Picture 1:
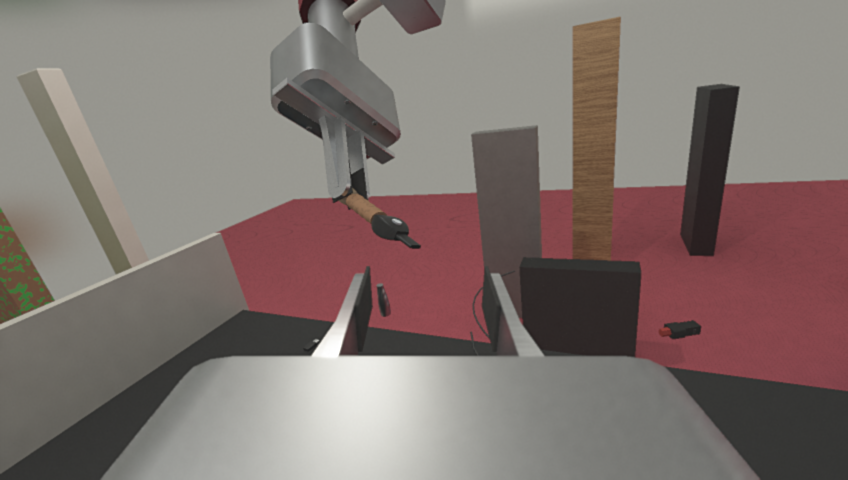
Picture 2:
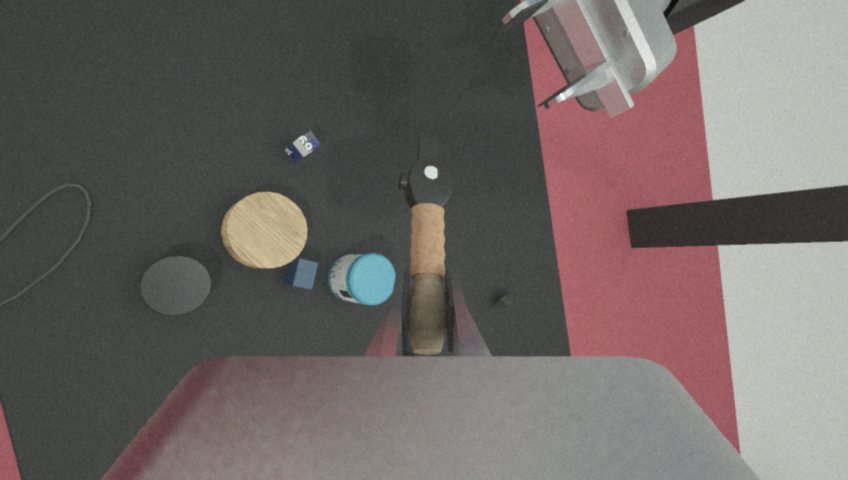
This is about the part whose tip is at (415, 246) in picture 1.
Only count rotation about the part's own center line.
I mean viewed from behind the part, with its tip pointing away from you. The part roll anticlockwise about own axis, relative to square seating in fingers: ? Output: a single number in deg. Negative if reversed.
-14
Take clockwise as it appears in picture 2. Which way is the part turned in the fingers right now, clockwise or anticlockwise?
clockwise
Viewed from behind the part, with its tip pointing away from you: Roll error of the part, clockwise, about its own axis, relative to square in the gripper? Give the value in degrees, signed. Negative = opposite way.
14
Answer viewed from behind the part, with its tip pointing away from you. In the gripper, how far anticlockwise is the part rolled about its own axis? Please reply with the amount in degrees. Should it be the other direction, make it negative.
-14
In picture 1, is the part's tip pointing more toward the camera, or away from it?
toward
